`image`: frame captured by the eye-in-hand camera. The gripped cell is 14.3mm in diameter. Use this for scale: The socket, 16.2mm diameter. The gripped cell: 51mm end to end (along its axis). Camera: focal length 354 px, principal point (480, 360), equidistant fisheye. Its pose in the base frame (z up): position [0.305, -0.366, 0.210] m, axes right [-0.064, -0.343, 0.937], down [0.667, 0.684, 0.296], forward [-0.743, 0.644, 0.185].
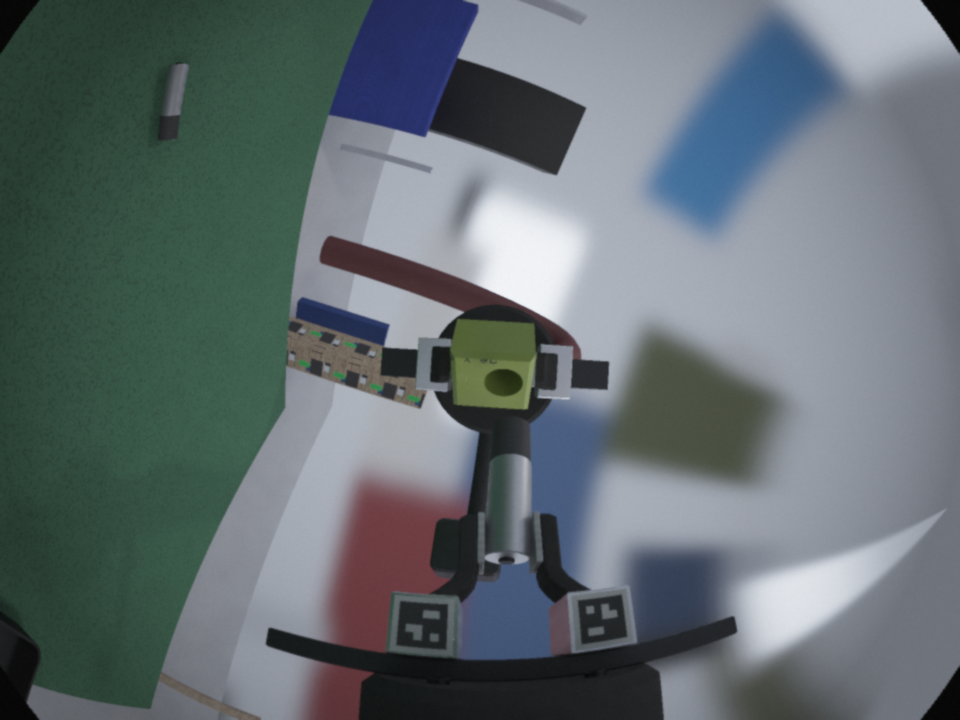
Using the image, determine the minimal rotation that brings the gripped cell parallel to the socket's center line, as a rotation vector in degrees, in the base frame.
[0, 0, 0]
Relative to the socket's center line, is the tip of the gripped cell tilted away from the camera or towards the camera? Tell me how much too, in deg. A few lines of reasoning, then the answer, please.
Tip at (511, 427)
50 mm back along its center line: (506, 558)
If it were straight, that would be at (505, 558)
The difference has a component of 0.0 px away from the camera
At about 0.93 px/mm, that's 0.0 / 0.93 = 0.0 mm
Its back end leans asin(0.0 / 50) = 0° that way
Final answer: 0°
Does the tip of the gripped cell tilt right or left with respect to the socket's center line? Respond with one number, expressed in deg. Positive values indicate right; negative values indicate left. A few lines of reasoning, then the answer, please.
Tip at (511, 427)
50 mm back along its center line: (506, 558)
If it were straight, that would be at (505, 558)
The difference has a component of 1.3 px right
At about 3.4 px/mm, that's 1.3 / 3.4 = 0.4 mm
Its back end leans asin(0.4 / 50) = 0° that way
Final answer: 0
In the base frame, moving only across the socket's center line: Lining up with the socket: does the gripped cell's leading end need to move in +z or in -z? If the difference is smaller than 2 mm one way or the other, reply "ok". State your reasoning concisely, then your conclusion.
Move right ≈ -3.8 mm, along [0.02, -0.37, 0.93]
Move away from the camera ≈ -1.6 mm, along [0.01, 0.93, 0.37]
z: -3.8 × 0.93 + -1.6 × 0.37 = -4.1 mm
Final answer: -z
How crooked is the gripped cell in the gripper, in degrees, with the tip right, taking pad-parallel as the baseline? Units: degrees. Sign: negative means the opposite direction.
4
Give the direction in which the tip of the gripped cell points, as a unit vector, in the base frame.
[-1.00, 0.00, 0.01]
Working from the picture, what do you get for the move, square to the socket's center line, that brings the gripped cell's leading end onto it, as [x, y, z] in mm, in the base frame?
[-0.1, -0.1, -4.2]
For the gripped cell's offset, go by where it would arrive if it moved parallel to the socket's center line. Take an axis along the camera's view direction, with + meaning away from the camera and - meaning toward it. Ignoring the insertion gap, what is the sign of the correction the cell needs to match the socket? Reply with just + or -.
-
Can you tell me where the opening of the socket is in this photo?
(503, 383)
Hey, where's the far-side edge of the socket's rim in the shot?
(503, 396)
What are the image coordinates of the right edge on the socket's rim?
(523, 383)
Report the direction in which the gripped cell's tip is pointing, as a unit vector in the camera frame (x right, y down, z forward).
[0.08, -0.66, 0.75]
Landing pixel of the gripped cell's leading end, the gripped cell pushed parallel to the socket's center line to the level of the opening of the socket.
(512, 386)
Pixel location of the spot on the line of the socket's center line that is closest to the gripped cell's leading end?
(501, 424)
